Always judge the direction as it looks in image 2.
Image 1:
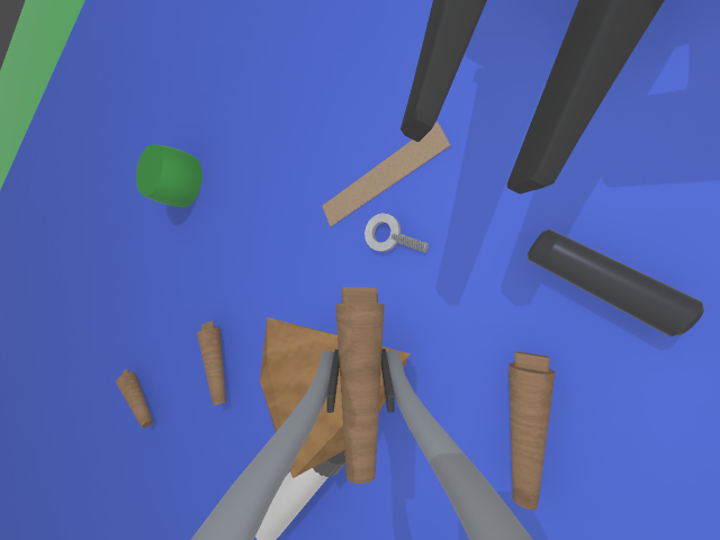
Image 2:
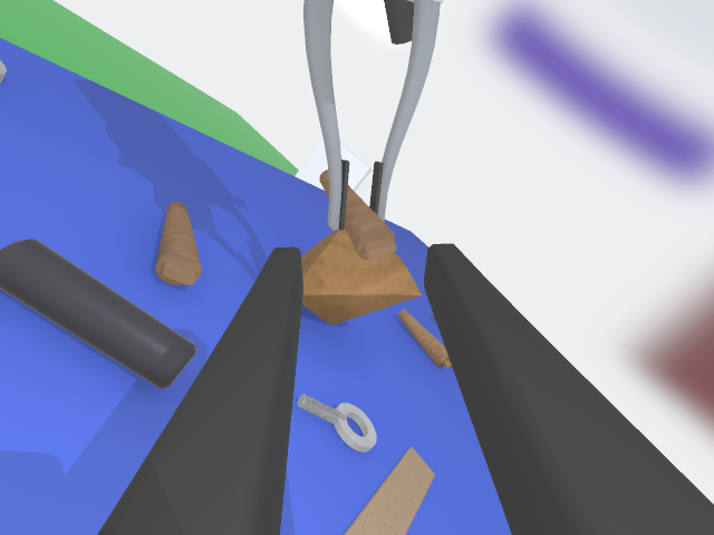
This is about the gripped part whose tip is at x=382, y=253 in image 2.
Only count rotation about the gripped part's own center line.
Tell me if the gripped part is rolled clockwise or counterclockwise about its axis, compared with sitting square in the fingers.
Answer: Counterclockwise
